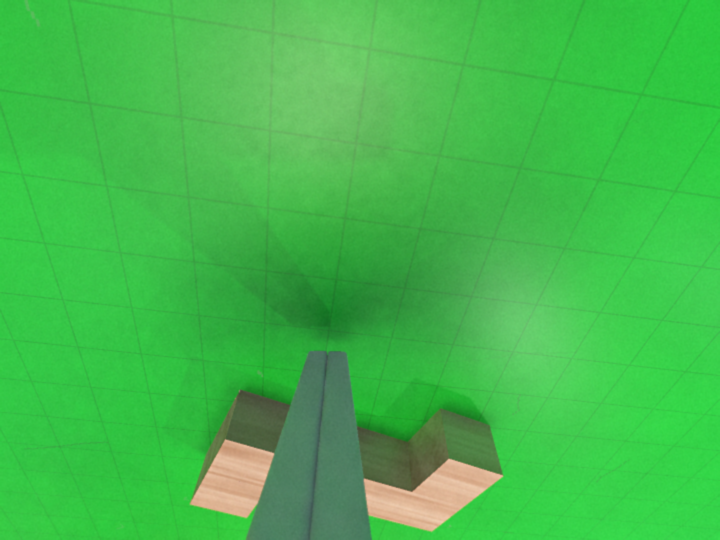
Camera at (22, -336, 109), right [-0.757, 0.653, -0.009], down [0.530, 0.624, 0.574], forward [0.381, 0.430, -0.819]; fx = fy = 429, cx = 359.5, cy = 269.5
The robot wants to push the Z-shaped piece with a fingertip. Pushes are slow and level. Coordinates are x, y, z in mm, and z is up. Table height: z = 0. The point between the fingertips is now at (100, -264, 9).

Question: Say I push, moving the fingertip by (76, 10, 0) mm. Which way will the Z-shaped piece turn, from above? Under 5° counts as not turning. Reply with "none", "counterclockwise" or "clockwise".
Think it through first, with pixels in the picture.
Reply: The push goes from (327, 357) to (208, 454).
In the picture, it goes mostly left.
The center of mass is at (341, 464).
The push's line passes above the center of mass.
Pushing left, above the center of mass, turns it counterclockwise.
Answer: counterclockwise

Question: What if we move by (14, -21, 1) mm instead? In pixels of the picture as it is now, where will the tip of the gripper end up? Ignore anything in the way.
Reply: (251, 344)
